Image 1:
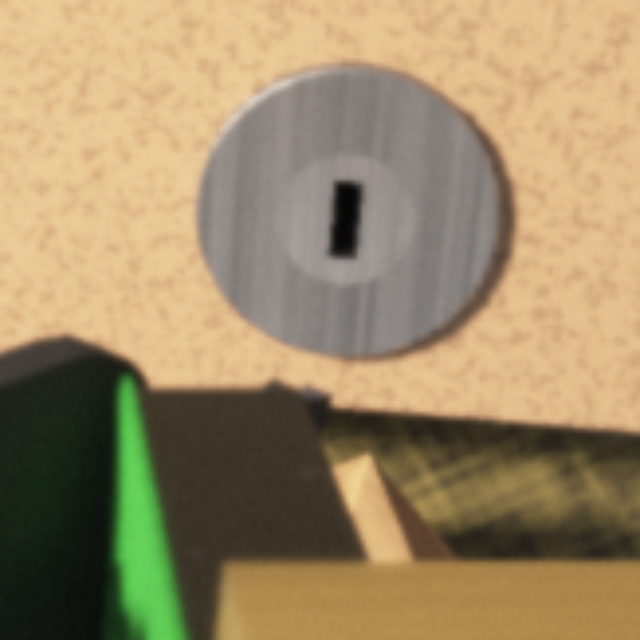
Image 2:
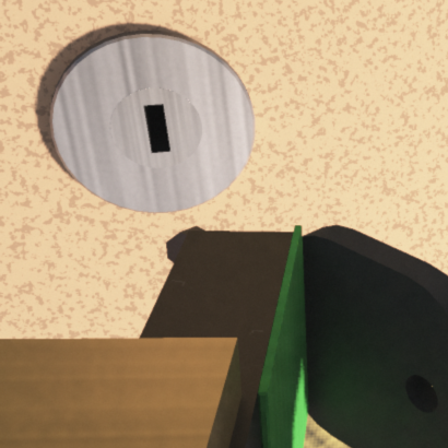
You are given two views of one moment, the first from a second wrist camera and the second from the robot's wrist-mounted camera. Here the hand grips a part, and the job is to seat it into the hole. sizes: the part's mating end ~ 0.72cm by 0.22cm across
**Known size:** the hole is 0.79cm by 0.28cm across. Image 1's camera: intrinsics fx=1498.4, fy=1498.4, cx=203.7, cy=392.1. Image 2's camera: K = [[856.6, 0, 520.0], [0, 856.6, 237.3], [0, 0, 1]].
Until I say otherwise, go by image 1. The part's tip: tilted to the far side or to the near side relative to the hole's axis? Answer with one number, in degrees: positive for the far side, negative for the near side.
+3
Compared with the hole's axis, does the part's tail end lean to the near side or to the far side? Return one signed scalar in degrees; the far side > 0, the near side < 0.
-3
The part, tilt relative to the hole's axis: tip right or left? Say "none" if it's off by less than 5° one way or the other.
right
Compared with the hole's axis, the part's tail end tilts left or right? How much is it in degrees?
33° left
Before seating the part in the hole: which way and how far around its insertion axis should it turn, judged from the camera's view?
counterclockwise 2°
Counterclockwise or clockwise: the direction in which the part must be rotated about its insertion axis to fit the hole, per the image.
counterclockwise
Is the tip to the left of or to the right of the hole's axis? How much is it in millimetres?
0.9 mm left
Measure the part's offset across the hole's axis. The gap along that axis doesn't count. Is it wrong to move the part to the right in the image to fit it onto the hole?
No
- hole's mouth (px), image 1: (345, 220)
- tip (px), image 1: (319, 403)
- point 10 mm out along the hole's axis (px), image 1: (343, 256)
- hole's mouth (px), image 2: (157, 128)
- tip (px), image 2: (174, 247)
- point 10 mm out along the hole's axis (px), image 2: (159, 152)
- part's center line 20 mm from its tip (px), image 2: (292, 310)
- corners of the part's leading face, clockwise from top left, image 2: (165, 242), (181, 236), (183, 252), (167, 258)
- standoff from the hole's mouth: 40.6 mm
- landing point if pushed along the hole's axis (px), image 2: (163, 128)
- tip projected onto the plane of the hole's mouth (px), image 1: (336, 219)
